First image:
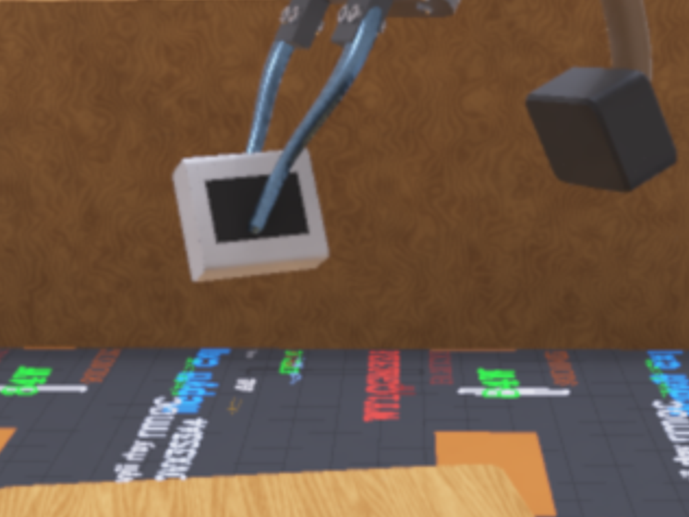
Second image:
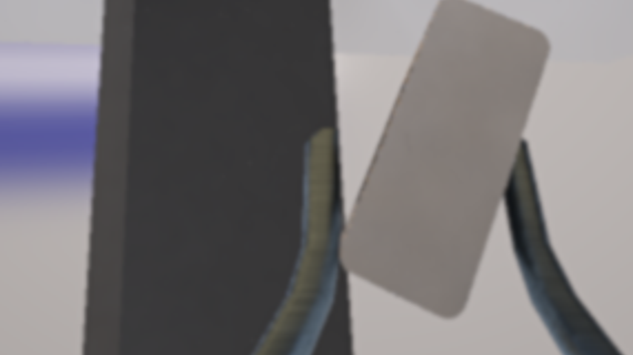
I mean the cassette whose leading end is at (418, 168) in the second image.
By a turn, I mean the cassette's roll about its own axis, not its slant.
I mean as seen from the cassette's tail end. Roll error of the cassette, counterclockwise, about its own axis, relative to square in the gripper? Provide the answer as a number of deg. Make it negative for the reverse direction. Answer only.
-24
